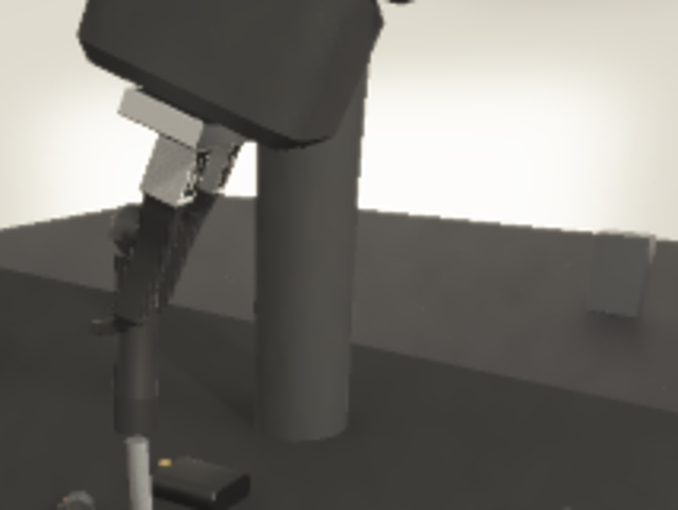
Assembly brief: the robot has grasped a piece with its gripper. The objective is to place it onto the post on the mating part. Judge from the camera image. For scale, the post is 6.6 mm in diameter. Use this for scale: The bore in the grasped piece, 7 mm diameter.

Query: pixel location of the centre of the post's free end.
(136, 440)
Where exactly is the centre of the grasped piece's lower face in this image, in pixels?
(134, 429)
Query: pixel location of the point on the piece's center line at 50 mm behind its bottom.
(138, 261)
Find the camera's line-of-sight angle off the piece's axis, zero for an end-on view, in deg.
72 degrees
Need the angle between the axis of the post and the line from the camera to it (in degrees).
68 degrees
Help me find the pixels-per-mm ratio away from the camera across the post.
1.2
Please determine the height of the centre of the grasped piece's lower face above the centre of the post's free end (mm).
2.8 mm
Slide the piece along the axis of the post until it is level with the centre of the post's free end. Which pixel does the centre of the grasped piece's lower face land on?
(135, 437)
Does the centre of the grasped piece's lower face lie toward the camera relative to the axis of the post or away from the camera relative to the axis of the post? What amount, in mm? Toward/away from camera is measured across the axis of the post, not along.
Can't tell exactly from this view: somewhere between 0.0 mm and 11.0 mm away. I'd look again from closer, or from another side.
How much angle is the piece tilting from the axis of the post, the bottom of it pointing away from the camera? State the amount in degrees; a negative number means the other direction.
-3
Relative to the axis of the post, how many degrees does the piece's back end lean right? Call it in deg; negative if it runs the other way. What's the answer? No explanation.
5
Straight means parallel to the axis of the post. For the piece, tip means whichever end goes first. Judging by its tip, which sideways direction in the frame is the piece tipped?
Left
